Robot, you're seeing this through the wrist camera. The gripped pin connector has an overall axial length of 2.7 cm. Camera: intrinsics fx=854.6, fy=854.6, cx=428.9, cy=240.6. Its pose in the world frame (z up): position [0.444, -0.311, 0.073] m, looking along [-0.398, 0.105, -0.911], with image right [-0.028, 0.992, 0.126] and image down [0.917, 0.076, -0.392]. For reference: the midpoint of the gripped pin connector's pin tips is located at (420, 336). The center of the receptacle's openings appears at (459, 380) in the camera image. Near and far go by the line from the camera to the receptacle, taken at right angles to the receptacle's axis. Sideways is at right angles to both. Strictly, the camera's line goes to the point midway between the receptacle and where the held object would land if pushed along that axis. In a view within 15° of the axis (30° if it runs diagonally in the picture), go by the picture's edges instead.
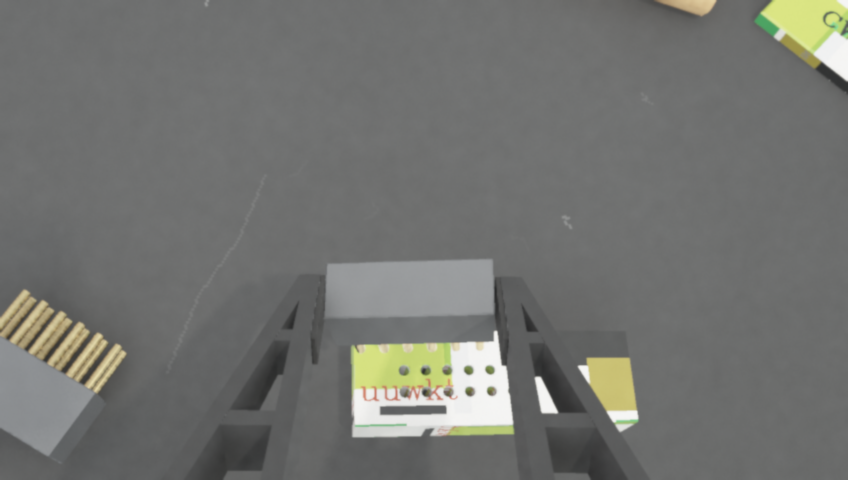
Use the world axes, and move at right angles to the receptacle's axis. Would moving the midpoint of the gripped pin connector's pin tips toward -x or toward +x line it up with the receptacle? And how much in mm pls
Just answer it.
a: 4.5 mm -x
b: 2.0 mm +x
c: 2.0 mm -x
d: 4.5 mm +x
d
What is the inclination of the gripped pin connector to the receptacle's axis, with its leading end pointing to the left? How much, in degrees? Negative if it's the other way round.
-11
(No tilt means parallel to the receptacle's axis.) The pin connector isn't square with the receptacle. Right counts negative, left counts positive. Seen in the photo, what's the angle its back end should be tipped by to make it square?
-11°
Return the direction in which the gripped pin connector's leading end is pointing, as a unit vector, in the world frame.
[0.03, 0.20, -0.98]
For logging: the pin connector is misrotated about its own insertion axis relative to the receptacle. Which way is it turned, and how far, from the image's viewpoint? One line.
clockwise 3 degrees
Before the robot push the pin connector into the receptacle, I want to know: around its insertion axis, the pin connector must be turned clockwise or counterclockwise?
Counterclockwise
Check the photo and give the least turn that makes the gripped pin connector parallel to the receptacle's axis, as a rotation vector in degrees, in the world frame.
[-11, 2, 0]
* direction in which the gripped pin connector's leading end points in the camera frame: [0.07, 0.43, 0.90]
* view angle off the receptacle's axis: 17 degrees
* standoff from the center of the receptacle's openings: 17.6 mm
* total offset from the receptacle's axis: 12.1 mm
